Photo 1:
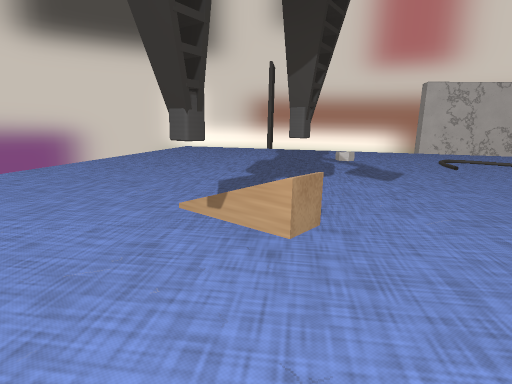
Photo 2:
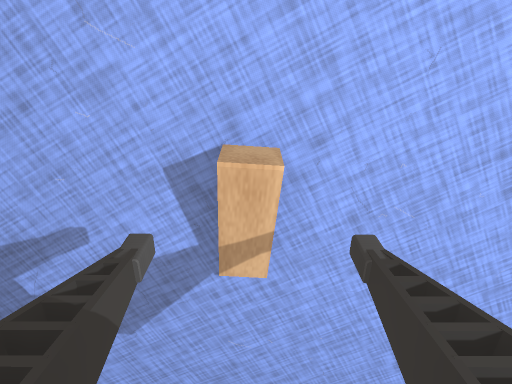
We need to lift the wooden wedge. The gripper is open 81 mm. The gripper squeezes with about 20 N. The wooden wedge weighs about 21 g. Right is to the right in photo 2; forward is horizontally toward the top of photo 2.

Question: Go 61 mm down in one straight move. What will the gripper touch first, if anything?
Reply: The table
